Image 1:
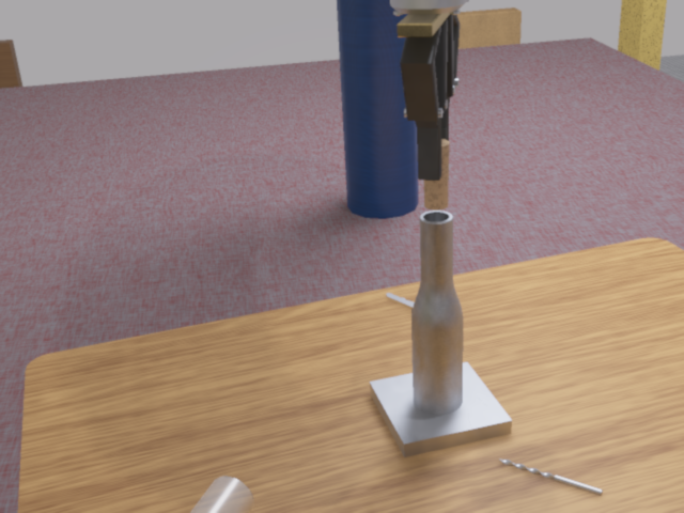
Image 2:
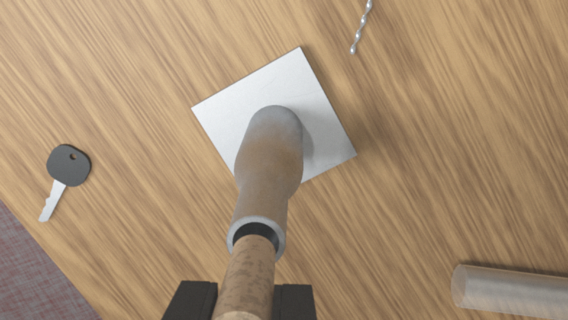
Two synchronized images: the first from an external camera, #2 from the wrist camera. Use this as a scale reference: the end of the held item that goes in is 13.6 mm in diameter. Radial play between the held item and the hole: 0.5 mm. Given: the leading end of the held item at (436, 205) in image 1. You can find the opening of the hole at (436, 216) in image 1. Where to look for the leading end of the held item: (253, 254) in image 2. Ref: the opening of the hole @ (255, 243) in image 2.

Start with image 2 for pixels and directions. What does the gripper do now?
It's lined up and straight, so push it straight in.
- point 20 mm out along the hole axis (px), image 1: (436, 182)
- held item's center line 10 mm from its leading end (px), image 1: (436, 188)
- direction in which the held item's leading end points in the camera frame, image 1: [0.05, 0.90, 0.43]
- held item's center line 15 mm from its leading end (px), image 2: (248, 283)
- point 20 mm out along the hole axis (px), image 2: (249, 280)
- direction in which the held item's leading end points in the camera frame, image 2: [0.03, -0.33, 0.94]
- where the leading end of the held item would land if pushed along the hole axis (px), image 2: (255, 243)
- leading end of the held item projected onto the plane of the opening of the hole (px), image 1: (436, 216)
